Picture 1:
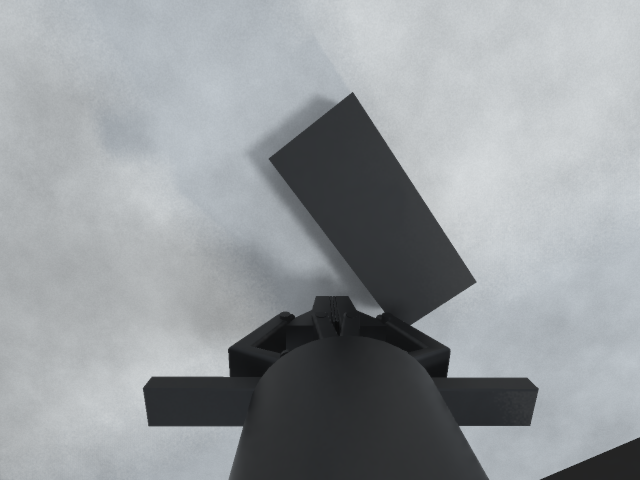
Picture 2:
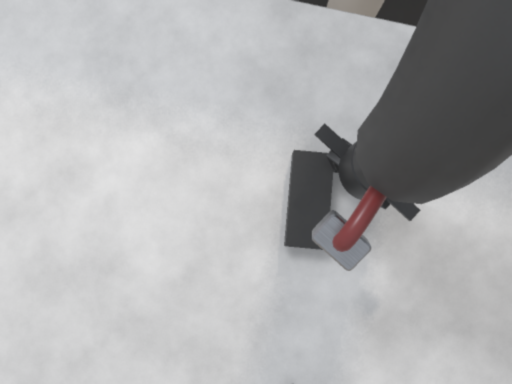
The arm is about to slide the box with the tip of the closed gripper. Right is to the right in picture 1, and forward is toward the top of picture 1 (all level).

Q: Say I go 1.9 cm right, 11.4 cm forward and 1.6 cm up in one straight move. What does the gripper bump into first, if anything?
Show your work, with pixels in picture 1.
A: Path of the gripper's tip: (331, 314) to (389, 54)
Height above the table: 1.7 cm to 3.3 cm
After 0.9 cm, a finger hits the box at (364, 285).
Answer: The box
